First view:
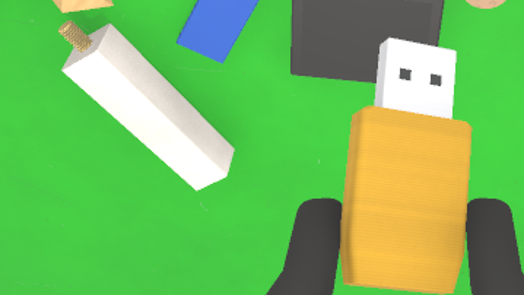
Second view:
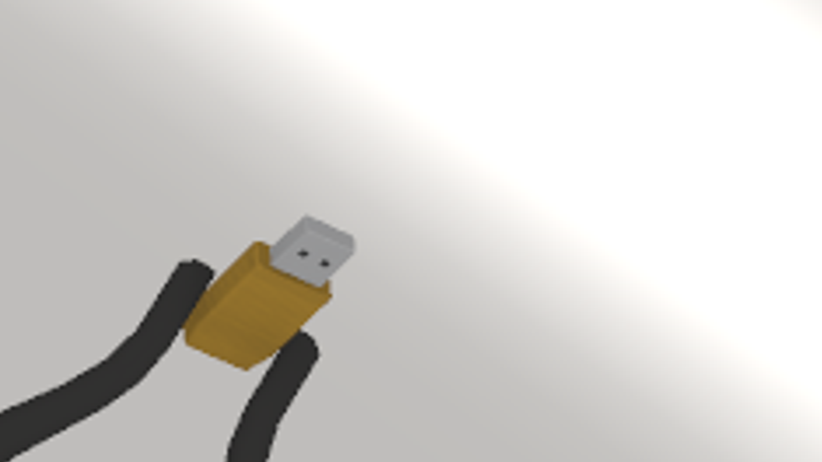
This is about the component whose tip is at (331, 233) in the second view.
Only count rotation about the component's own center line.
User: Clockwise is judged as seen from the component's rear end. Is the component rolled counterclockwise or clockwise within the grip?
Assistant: Clockwise

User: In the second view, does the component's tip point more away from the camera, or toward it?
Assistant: Toward

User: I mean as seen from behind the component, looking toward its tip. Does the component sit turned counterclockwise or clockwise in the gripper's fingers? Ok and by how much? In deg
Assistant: 22° clockwise
